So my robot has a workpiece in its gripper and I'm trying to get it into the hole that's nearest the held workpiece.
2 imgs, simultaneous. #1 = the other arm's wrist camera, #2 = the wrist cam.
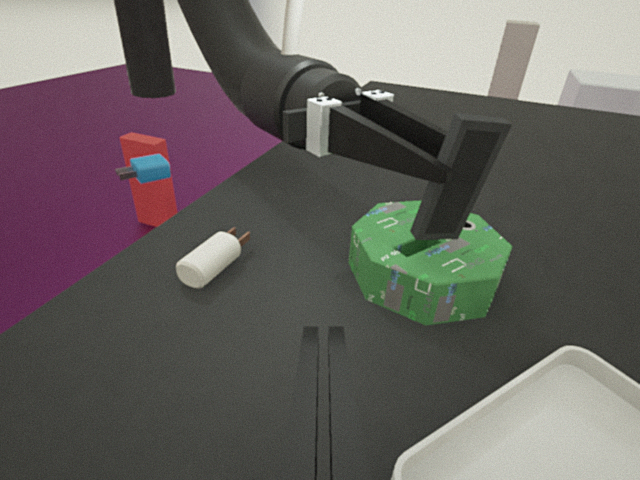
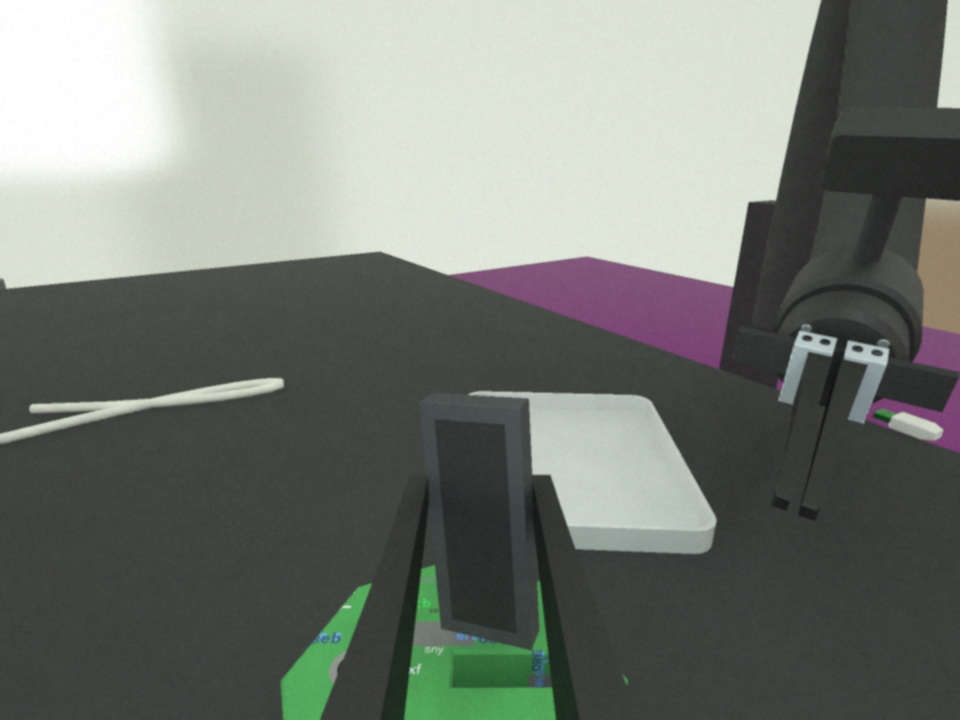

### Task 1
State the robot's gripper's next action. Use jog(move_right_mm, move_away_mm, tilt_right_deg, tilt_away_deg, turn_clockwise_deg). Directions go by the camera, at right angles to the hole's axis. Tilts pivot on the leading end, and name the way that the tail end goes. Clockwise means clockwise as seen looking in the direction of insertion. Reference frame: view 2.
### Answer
jog(5.2, -6.3, 4, -7, -21)
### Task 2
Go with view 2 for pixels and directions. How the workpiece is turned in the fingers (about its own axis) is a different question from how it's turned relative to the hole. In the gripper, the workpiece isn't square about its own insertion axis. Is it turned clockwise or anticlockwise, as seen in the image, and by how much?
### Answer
clockwise, 21°
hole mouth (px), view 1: [418, 244]
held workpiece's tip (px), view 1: [433, 235]
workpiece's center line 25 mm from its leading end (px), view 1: [447, 202]
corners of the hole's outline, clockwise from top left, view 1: [394, 247], [429, 233], [442, 241], [406, 256]
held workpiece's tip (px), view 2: [489, 630]
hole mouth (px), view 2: [505, 668]
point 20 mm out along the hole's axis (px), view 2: [506, 620]
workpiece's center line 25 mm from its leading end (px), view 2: [484, 561]
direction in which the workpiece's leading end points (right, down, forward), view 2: [0.06, 0.97, 0.24]
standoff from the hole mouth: 8.7 mm
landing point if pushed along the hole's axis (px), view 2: [489, 650]
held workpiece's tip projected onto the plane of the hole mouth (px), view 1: [431, 247]
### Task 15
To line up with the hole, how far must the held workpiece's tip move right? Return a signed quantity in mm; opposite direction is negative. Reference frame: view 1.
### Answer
-8.1
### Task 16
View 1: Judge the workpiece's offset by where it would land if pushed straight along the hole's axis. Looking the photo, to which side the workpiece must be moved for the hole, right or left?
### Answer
Left
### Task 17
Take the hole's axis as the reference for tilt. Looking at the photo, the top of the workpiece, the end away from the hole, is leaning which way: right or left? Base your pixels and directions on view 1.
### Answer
right
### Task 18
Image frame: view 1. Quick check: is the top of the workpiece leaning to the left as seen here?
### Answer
No.
